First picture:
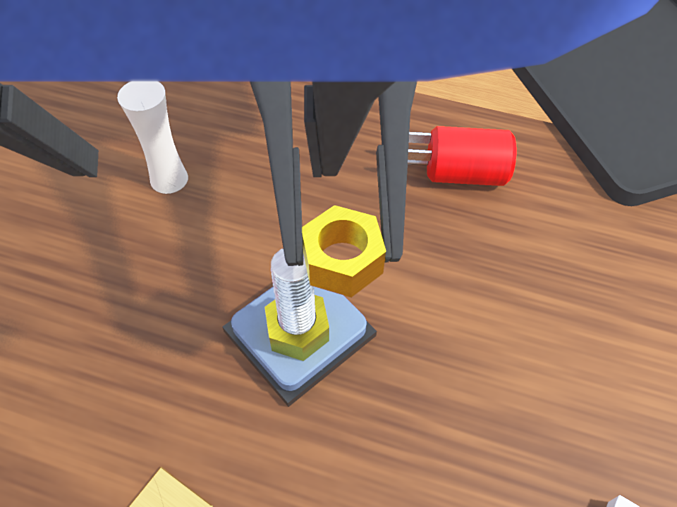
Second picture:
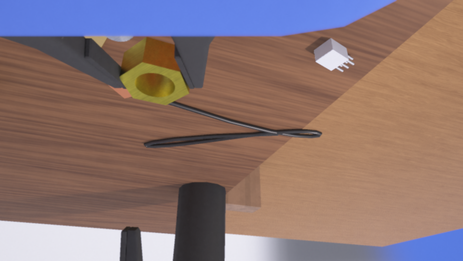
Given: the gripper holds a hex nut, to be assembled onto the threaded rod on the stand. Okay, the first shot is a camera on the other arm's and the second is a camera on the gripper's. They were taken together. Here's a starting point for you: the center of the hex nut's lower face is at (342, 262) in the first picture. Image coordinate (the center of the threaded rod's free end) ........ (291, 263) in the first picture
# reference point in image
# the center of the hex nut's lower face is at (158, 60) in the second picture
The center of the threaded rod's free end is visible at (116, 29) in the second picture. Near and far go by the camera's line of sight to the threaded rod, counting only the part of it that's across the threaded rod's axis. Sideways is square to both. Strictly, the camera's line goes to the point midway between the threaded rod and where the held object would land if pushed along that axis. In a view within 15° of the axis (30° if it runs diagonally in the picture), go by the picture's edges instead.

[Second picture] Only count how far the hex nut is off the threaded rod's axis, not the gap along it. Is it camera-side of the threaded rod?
No.

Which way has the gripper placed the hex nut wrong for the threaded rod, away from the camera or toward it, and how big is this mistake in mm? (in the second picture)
Away from the camera, 0.9 mm.

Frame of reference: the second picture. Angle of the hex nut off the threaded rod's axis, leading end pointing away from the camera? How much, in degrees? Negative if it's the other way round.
1
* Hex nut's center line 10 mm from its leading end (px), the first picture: (342, 245)
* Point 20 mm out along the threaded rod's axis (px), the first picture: (288, 231)
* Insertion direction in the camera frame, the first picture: [-0.01, 0.56, 0.83]
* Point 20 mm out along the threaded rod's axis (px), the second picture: (108, 65)
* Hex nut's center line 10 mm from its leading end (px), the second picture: (156, 78)
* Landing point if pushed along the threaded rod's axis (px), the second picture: (161, 42)
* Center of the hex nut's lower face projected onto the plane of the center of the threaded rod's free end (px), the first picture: (342, 278)

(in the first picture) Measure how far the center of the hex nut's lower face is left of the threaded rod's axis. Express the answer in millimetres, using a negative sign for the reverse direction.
-18.2

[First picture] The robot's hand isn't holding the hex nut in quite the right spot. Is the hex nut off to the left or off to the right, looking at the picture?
It's off to the right.
